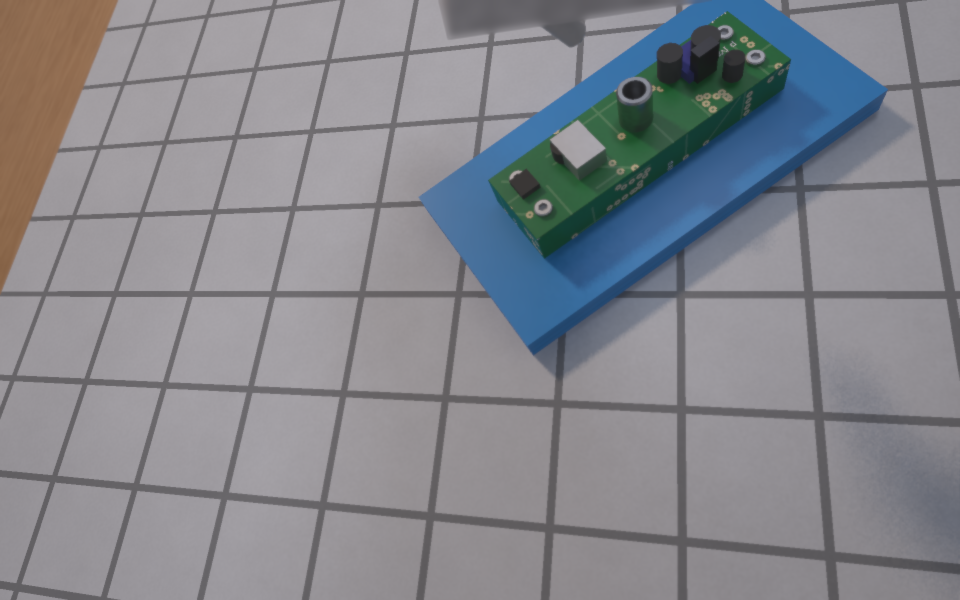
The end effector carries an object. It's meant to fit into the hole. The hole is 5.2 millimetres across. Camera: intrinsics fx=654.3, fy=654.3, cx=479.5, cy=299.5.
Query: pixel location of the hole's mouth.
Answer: (634, 89)
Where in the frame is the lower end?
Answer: (578, 36)
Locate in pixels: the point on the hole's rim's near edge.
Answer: (635, 99)
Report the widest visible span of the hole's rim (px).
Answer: 25
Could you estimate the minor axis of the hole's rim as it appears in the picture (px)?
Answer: 19
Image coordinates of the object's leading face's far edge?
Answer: (577, 30)
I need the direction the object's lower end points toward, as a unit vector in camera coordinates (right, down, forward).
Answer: [0.75, 0.25, 0.62]
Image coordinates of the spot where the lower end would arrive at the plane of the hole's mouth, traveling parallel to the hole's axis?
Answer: (593, 130)
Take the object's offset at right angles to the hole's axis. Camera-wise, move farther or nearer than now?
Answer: Farther
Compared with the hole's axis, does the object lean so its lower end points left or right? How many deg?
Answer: 33.7° right
